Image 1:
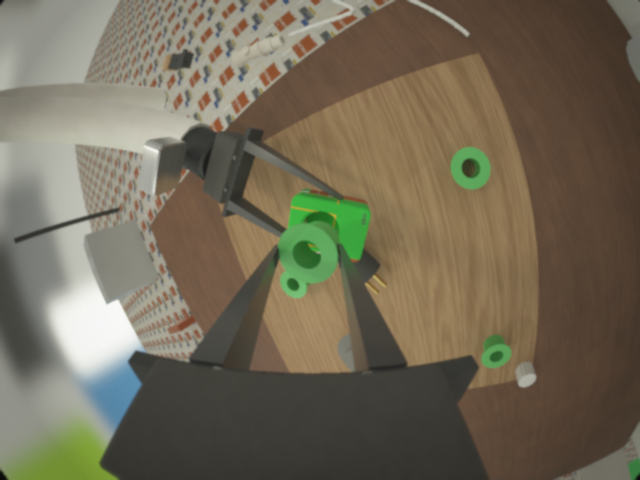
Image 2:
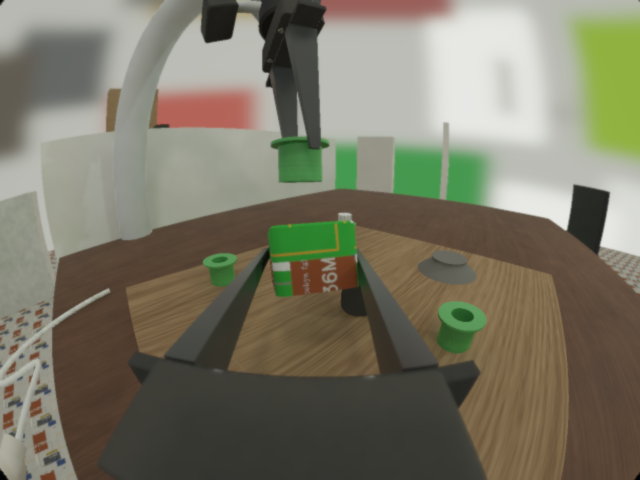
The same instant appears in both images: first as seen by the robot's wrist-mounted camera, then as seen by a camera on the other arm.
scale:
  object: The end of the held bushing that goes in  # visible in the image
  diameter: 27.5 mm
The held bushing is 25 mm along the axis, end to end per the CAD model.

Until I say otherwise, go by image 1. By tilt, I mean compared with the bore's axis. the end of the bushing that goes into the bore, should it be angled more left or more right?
left

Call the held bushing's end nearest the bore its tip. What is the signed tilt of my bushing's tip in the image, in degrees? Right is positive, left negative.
11°

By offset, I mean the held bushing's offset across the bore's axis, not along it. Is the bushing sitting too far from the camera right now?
No
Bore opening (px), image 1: [320, 230]
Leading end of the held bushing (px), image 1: [319, 240]
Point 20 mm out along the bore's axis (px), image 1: [316, 239]
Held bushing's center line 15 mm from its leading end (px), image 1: [312, 249]
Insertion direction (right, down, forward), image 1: [0.11, -0.33, 0.94]
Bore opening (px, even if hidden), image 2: [308, 225]
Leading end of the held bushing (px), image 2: [300, 181]
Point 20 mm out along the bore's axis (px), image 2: [305, 193]
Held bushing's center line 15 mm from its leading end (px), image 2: [300, 158]
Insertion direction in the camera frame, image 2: [0.08, 1.00, 0.00]
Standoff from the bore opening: 28 mm
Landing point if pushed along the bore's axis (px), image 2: [303, 226]
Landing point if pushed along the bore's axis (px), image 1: [323, 228]

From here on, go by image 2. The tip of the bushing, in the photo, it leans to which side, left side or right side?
left

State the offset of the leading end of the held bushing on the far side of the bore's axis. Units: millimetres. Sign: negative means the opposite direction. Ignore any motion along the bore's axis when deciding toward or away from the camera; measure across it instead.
2

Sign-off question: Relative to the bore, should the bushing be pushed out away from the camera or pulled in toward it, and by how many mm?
In toward the camera, 2 mm
